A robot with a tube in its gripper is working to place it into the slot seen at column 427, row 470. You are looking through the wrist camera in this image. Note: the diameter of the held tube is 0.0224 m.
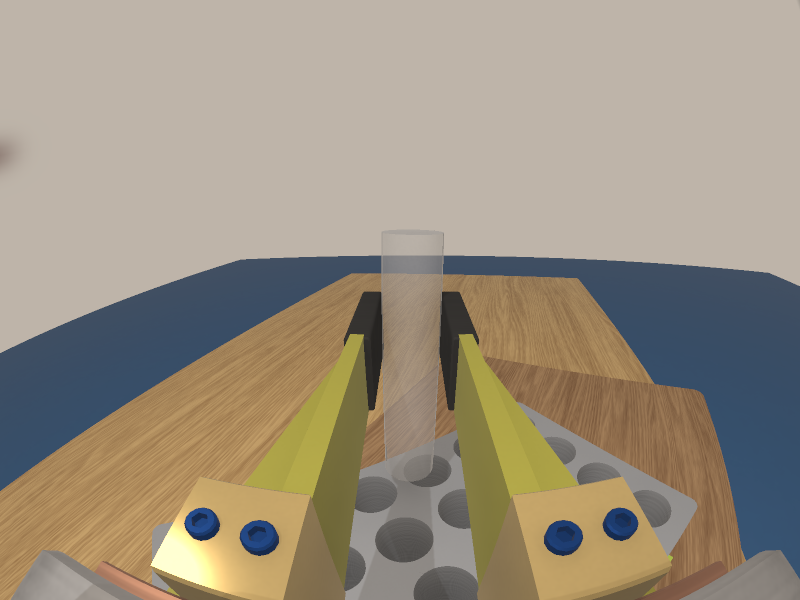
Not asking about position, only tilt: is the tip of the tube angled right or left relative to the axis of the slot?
left
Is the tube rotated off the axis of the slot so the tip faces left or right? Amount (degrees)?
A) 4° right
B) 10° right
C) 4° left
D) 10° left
C
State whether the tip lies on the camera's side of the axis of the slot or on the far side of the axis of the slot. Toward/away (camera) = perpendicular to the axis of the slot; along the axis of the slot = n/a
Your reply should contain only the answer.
camera's side
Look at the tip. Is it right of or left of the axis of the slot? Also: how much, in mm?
left, 9 mm
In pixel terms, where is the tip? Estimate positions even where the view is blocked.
(409, 466)
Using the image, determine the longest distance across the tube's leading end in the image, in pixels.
42 px
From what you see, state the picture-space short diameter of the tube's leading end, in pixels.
28 px
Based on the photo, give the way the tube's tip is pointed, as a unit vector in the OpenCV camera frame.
[-0.01, 0.96, 0.28]
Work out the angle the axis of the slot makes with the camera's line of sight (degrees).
45°
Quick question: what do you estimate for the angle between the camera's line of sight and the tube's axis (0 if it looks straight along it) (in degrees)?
46°
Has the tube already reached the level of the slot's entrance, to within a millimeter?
no
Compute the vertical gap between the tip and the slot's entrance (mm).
10 mm
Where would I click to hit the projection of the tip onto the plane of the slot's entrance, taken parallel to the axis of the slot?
(410, 480)
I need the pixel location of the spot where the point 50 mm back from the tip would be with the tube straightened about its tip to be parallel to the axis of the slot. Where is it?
(402, 377)
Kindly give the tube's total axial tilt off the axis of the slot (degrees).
4°
